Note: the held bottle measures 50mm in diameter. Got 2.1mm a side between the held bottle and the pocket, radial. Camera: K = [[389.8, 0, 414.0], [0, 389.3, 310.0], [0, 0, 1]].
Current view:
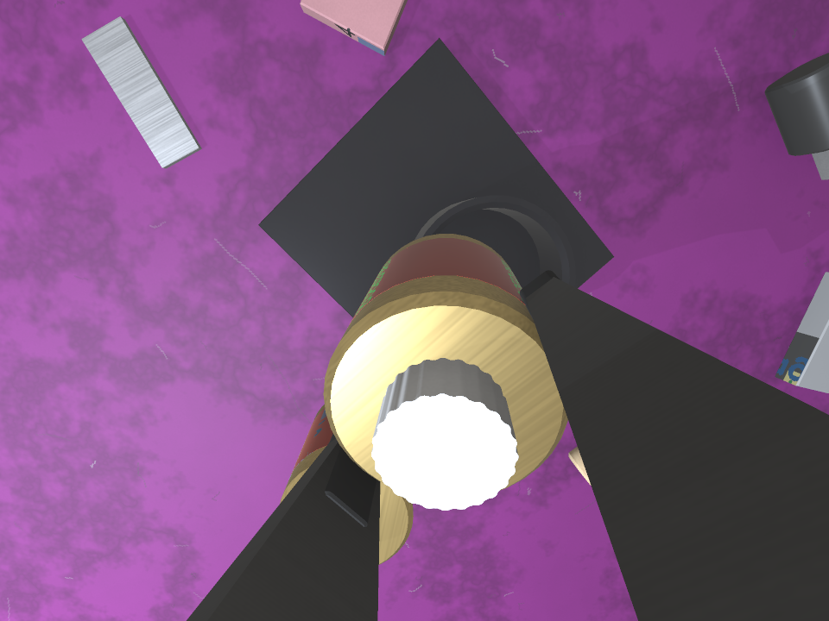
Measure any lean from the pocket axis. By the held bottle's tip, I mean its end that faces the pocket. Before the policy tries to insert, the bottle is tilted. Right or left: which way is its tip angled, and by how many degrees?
Right, 7 degrees
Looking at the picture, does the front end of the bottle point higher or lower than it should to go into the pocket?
higher
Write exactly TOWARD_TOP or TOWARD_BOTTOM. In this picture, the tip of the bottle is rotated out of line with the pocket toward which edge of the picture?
TOWARD_TOP
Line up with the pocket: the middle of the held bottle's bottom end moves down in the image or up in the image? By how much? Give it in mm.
up, 6 mm
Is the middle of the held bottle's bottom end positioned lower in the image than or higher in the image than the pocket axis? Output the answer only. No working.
lower
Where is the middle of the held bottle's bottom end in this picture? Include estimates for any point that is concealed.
(444, 305)
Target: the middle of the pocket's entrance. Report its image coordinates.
(493, 282)
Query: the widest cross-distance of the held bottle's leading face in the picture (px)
134 px
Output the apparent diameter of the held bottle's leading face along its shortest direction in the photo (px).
124 px
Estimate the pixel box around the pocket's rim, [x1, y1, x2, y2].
[421, 208, 564, 350]
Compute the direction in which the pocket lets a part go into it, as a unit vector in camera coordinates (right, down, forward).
[-0.04, -0.23, 0.97]
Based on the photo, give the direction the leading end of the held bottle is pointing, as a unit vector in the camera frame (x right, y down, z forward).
[0.08, -0.37, 0.93]
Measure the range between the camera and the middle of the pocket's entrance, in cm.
14.9 cm
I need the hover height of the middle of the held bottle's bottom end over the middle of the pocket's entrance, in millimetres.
13 mm
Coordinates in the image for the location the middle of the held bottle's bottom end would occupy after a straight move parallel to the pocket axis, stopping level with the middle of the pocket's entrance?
(441, 297)
